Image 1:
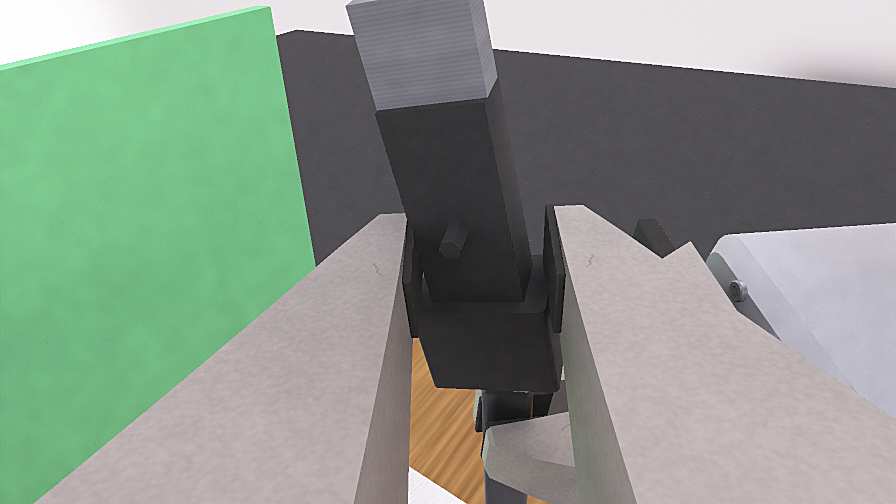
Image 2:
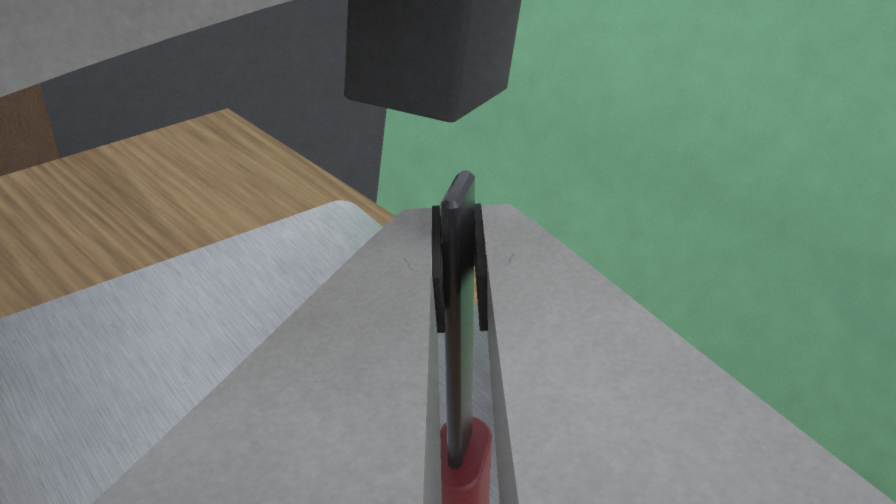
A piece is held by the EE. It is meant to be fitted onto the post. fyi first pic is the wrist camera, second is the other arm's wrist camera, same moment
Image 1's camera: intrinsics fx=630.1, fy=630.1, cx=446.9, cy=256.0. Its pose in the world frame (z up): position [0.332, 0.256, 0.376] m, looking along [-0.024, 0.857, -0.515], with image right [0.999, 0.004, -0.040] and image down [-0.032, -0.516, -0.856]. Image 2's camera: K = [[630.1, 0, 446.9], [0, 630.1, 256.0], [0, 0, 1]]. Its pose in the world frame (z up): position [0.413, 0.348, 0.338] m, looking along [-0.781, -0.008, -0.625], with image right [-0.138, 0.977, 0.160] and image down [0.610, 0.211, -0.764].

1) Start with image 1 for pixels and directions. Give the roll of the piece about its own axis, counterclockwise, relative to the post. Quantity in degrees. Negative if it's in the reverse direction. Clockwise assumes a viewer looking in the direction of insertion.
-5
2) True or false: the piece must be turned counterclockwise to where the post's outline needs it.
True
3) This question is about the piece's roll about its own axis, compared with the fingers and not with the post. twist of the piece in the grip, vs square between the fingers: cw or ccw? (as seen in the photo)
cw
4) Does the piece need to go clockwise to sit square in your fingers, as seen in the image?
No
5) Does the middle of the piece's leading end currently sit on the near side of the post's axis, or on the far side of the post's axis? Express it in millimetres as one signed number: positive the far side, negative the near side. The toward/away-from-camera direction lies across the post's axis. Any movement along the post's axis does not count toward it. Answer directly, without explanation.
-3.6
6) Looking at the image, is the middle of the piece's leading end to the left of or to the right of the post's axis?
Left
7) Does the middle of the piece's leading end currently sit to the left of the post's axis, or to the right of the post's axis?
Left
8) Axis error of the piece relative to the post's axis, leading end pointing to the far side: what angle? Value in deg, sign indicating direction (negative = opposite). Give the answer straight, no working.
-6
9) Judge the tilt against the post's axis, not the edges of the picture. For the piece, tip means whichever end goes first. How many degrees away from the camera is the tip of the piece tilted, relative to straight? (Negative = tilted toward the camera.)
-6°
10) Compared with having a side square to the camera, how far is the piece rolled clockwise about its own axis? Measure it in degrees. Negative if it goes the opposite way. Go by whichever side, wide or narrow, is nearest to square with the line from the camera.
20
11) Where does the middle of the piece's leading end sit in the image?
[501, 360]
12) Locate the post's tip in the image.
[507, 387]
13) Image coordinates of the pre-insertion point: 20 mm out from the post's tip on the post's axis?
[508, 316]
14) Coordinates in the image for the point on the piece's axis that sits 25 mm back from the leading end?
[473, 244]
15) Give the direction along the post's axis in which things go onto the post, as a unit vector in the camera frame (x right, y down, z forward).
[0.05, 0.75, 0.66]
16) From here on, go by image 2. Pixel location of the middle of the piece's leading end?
[432, 93]
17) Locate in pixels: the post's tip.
[458, 185]
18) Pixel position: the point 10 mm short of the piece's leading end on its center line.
[440, 10]
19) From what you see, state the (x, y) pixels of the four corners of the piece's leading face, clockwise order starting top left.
[340, 98], [415, 69], [508, 89], [454, 124]
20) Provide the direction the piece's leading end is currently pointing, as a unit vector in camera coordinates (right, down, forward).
[-0.12, 0.87, 0.47]
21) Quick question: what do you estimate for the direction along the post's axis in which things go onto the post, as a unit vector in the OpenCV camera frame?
[0.02, 0.80, 0.60]
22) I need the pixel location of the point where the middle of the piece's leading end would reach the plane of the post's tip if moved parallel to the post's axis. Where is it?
[434, 179]
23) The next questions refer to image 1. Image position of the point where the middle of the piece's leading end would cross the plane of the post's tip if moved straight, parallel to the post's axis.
[501, 403]
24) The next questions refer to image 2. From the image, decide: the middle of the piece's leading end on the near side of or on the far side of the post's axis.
Far side
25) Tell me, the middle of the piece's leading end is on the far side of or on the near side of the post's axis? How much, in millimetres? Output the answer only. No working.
1.8 mm to the far side
